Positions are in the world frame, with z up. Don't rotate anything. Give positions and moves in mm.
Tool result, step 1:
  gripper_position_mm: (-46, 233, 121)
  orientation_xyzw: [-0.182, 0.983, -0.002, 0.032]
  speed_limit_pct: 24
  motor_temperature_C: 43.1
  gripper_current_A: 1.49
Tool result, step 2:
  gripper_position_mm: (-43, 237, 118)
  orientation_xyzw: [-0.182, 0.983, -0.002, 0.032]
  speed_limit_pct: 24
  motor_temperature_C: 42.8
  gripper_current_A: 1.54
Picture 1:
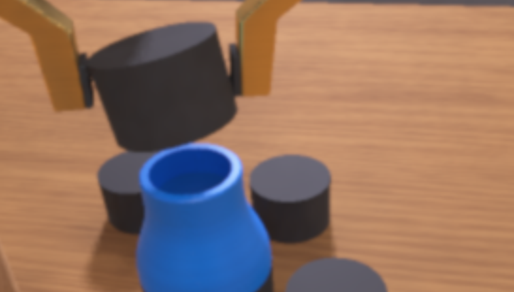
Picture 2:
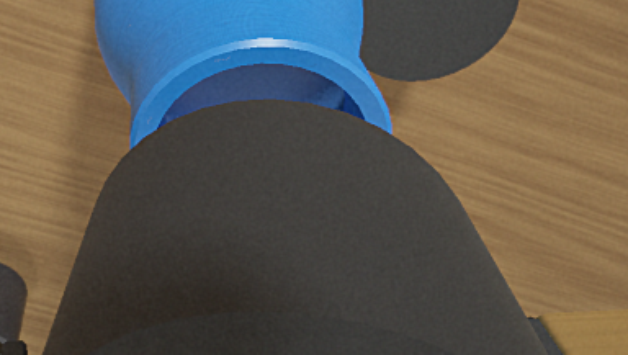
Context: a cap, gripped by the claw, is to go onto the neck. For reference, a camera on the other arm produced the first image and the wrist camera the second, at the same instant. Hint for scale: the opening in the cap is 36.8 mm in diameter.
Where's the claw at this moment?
(-43, 237, 118)
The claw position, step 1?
(-46, 233, 121)
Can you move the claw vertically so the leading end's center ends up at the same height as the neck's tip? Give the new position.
(-43, 237, 99)
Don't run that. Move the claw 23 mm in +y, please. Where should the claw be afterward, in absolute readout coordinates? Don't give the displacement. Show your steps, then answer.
Now at (-43, 237, 118)
Move by (0, 23, 0)
x: -43 + 0 = -43
y: 237 + 23 = 260
z: 118 + 0 = 118
So: (-43, 260, 118)
